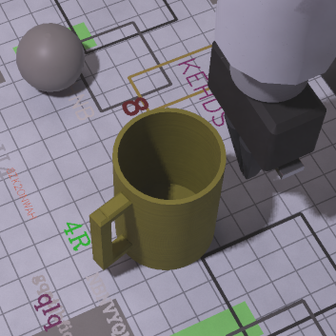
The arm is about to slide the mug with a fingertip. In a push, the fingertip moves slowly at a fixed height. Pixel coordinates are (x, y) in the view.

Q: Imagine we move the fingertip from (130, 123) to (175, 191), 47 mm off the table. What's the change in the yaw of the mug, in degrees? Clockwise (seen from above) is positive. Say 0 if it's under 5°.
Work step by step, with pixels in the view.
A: In the view, it goes mostly down.
The center of mass is at (160, 201).
The push's line passes right of the center of mass.
Pushing down, right of the center of mass, turns it clockwise.
Answer: 15
